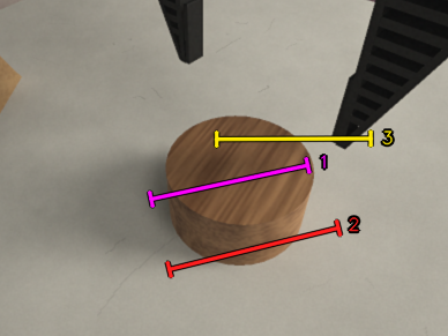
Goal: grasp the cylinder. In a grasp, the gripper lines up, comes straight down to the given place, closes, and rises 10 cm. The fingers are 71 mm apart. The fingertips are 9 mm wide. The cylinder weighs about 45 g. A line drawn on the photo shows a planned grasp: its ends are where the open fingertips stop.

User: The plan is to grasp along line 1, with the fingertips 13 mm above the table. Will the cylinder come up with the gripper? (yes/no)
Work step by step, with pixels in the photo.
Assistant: Open fingertips: [151, 199] and [307, 165]
Way in: clear.
The fingers overlap it by 15 mm from their tips.
Width at the pads: 57 mm
Once gripped, the pads press on it head-on.
Weight: about 45 g
Center of mass: [237, 186], 4 mm horizontally from the middle of where it's gripped
The pads can hold that.
Answer: yes
